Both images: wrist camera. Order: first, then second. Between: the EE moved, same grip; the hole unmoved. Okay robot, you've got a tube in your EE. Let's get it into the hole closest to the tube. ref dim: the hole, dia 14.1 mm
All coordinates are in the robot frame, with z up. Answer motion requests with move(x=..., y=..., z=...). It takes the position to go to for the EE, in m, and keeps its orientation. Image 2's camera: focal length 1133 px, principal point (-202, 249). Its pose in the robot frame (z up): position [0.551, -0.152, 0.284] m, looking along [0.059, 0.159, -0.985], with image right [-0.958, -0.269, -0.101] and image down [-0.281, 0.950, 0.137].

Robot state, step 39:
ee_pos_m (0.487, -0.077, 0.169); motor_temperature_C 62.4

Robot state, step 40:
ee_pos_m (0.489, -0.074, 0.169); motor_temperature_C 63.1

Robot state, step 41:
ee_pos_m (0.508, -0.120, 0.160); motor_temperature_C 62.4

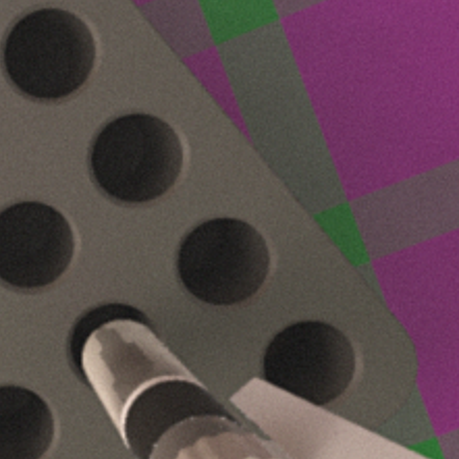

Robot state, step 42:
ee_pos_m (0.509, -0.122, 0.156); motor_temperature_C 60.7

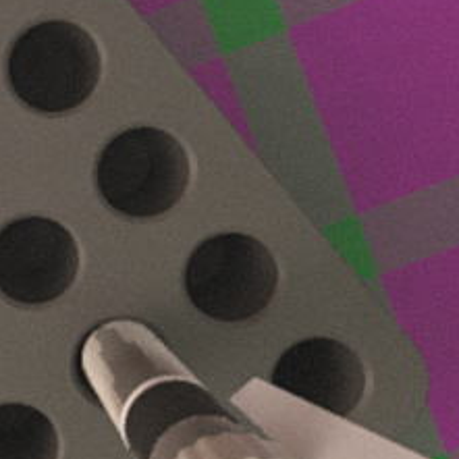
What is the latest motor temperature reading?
60.7 C
